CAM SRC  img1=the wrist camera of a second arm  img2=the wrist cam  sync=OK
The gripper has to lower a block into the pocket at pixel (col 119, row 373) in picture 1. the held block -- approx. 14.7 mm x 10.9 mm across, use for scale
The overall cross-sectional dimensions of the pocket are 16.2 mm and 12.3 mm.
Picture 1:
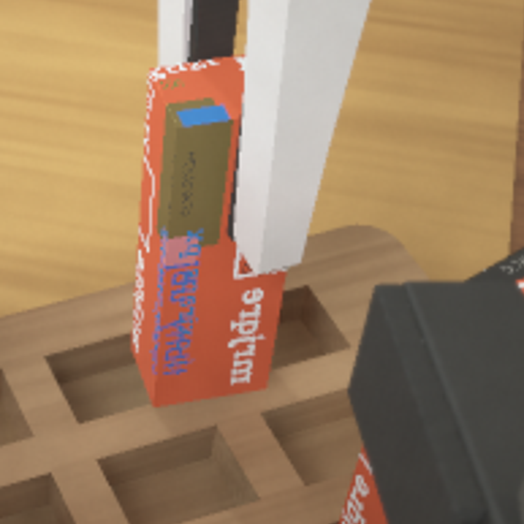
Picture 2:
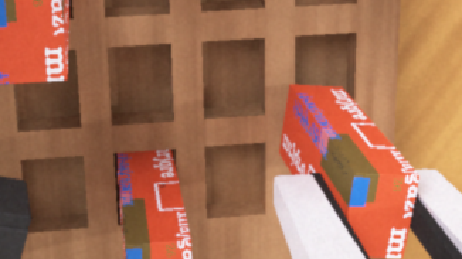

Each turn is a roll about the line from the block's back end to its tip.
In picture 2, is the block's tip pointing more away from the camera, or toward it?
Away

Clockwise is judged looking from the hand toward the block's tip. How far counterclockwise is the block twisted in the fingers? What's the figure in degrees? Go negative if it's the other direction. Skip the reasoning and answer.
-6
